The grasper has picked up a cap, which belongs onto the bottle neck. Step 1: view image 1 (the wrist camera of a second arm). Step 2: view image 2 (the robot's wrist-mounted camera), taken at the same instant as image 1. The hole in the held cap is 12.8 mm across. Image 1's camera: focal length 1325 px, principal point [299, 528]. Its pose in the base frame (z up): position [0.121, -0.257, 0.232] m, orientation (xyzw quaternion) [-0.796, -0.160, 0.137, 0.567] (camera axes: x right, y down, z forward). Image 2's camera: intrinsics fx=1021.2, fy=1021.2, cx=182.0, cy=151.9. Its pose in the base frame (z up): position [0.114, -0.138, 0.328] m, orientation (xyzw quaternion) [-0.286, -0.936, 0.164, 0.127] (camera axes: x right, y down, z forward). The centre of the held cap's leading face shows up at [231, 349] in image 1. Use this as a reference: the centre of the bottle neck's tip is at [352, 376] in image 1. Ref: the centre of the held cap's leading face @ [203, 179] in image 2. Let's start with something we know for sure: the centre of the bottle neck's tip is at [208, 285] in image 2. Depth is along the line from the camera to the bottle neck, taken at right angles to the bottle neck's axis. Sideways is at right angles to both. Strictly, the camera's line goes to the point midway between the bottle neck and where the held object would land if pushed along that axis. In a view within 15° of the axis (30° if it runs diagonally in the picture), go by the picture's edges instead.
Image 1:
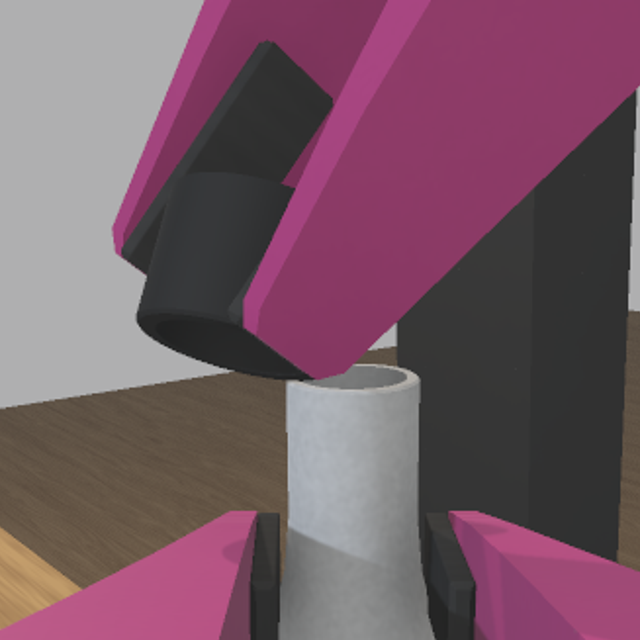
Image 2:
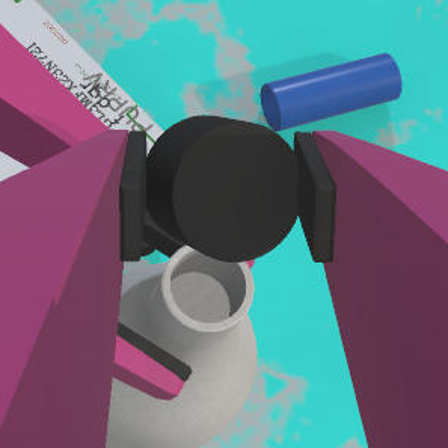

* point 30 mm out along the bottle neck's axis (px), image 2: [254, 208]
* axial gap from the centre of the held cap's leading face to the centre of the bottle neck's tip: 4.0 mm
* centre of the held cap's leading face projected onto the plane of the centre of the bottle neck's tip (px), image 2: [198, 190]

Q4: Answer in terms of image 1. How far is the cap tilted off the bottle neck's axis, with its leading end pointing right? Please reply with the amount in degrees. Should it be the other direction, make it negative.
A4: -15
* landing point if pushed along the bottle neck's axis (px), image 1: [233, 397]

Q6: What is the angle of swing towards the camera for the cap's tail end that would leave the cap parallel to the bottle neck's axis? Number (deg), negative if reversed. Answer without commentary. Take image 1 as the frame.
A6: +26

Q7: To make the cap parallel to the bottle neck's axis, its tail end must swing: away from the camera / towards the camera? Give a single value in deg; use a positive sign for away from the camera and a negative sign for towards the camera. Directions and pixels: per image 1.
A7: -26
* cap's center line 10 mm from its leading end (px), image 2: [234, 190]

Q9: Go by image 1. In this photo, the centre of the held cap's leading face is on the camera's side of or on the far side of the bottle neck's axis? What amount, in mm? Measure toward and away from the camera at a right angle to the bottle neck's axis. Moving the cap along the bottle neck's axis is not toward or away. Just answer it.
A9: camera's side, 7.1 mm
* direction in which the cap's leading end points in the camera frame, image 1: [-0.25, 0.96, -0.12]

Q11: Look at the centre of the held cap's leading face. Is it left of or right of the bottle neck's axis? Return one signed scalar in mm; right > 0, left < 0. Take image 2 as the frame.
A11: -6.4
